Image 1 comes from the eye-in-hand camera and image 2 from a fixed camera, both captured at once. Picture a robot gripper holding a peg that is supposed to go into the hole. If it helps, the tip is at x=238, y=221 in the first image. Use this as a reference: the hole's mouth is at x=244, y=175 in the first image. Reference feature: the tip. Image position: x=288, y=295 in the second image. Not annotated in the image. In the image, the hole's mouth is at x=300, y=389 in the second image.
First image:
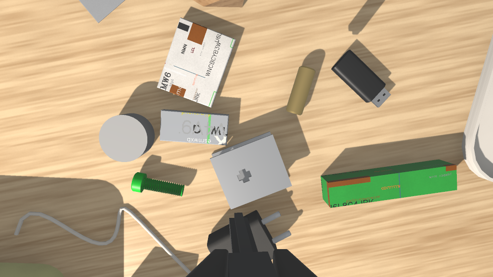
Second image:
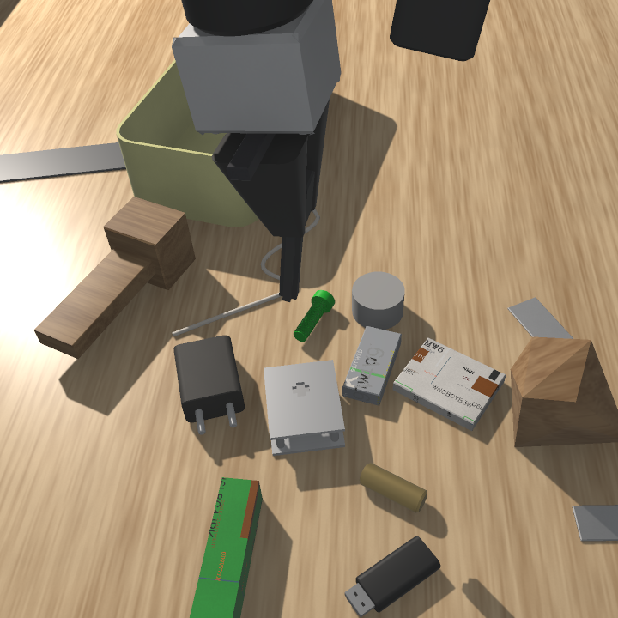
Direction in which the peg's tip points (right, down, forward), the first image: [-0.08, -0.02, 1.00]
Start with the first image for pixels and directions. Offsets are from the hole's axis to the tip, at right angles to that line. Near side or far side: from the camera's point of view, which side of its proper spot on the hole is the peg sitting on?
Far side
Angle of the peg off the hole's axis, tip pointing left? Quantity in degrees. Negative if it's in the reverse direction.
3
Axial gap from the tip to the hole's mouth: 76 mm
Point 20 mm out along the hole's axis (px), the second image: x=299, y=368
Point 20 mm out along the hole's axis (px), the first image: x=245, y=183
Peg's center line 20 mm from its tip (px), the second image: x=290, y=270
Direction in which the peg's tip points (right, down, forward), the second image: [-0.07, 0.61, 0.79]
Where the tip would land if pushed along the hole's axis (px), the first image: x=236, y=180
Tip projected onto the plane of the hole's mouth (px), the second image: x=297, y=380
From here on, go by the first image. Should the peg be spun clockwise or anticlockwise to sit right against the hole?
anticlockwise
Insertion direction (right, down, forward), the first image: [-0.04, -0.14, 0.99]
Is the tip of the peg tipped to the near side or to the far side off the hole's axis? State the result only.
Far side
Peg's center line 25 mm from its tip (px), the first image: x=241, y=237
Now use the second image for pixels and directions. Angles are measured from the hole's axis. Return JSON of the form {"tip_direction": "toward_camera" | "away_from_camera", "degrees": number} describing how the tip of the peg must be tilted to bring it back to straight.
{"tip_direction": "toward_camera", "degrees": 5}
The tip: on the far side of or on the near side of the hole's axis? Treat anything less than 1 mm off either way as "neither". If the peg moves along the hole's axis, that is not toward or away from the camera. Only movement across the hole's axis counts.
Far side
